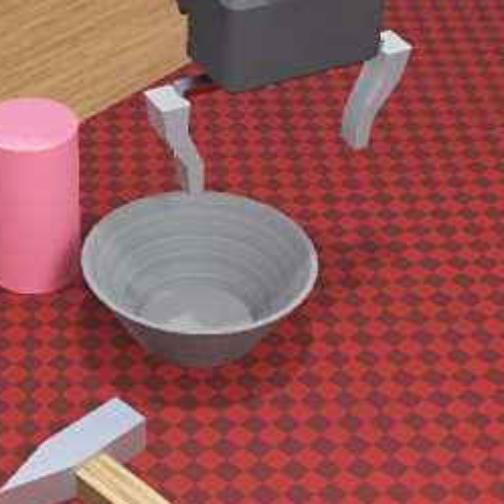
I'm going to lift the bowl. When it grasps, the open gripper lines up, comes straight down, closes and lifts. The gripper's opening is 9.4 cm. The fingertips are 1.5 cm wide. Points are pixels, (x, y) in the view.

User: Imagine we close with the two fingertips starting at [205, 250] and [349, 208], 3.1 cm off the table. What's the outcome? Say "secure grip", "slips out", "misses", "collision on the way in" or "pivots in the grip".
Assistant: pivots in the grip
